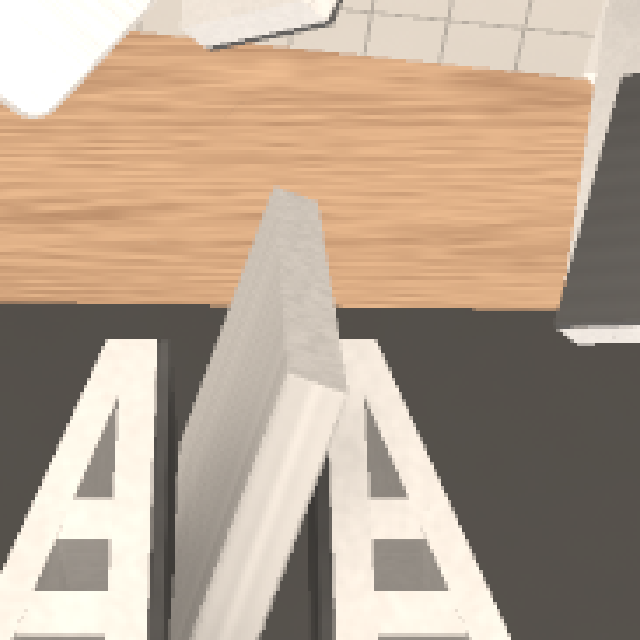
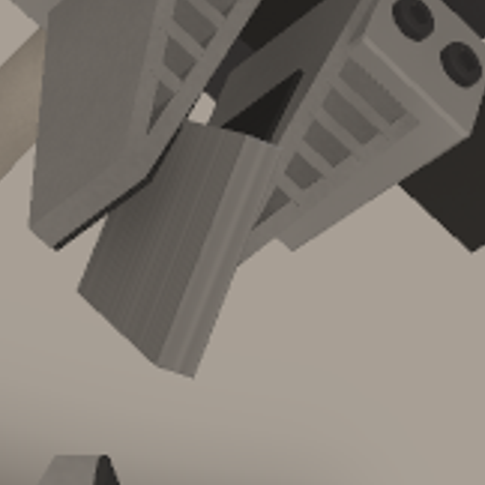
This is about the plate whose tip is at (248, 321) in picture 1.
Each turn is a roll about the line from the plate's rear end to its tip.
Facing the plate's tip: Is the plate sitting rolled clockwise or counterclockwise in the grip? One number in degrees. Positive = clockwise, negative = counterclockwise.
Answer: -20
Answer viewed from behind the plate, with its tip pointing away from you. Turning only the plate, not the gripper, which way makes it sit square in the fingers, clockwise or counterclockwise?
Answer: counterclockwise
